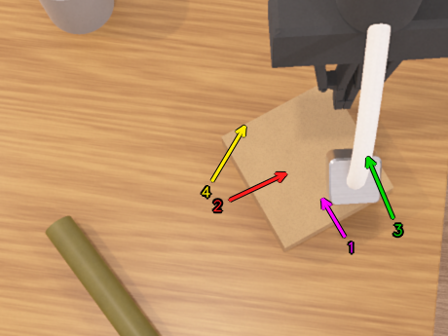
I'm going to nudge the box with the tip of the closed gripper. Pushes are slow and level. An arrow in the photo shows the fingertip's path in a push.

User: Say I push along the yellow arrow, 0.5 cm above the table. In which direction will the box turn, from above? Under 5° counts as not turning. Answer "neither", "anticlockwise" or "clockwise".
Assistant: clockwise
